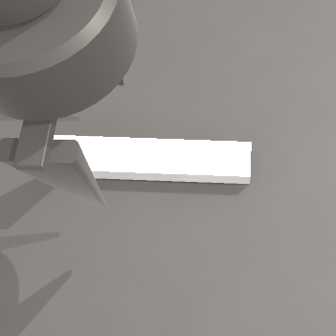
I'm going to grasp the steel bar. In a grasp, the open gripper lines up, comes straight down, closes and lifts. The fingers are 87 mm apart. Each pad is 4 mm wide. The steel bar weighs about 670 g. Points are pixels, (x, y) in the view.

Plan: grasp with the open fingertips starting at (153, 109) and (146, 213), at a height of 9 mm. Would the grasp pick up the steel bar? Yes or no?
Yes
